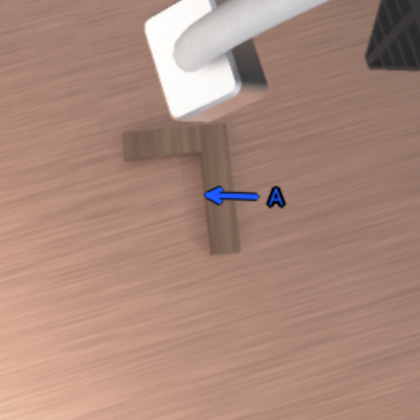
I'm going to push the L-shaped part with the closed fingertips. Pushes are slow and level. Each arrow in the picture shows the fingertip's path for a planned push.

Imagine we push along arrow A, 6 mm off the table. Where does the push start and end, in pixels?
From [256, 196] to [208, 195]

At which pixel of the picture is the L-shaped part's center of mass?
[197, 172]

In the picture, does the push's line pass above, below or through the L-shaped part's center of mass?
Below it

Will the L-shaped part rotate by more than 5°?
Yes
